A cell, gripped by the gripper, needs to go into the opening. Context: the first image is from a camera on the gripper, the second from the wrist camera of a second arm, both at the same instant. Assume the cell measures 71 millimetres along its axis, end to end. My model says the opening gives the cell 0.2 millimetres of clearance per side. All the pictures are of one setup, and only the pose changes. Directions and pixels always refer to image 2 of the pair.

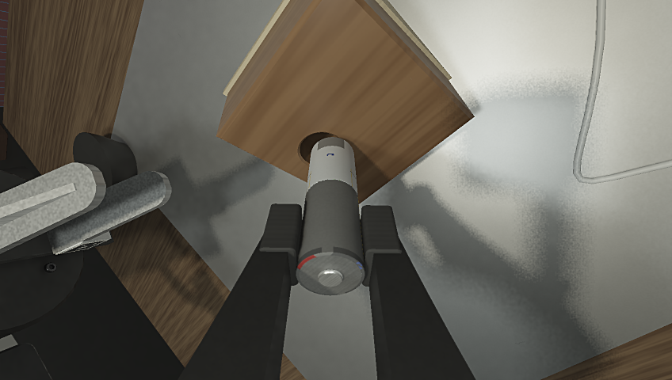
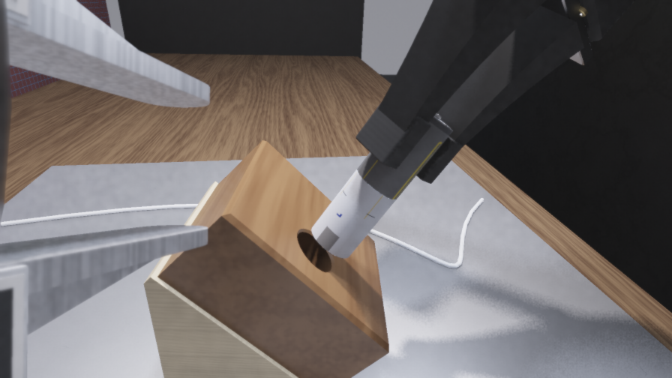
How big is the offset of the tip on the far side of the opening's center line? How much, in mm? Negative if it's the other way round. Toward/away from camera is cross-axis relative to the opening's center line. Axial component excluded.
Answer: 5.1
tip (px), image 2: (330, 242)
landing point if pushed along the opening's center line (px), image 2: (321, 249)
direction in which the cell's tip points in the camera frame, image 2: [-0.58, 0.76, 0.29]
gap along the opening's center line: 5.5 mm

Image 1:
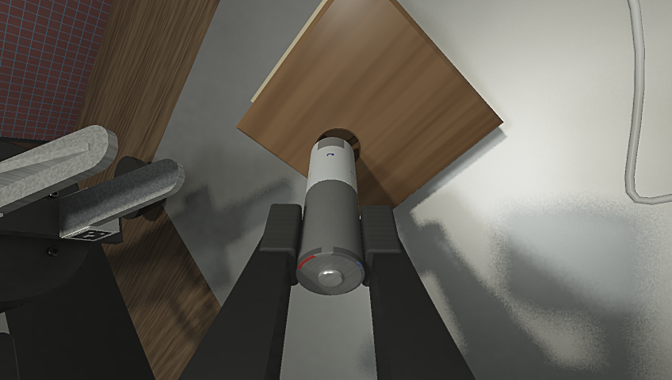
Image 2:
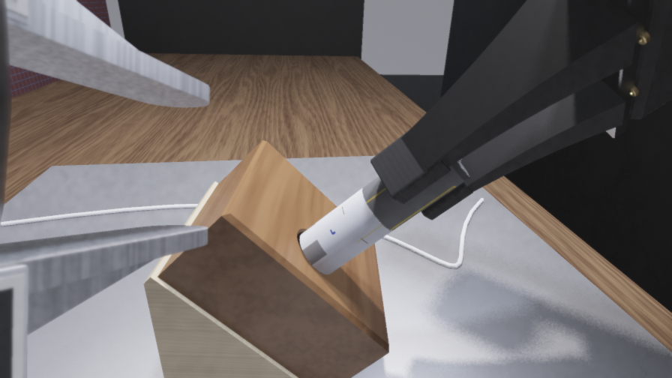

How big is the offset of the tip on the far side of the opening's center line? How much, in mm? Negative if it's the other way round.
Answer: -3.8
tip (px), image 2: (316, 253)
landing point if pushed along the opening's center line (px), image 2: (314, 254)
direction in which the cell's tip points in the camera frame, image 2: [-0.75, 0.58, 0.31]
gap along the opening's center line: 0.7 mm
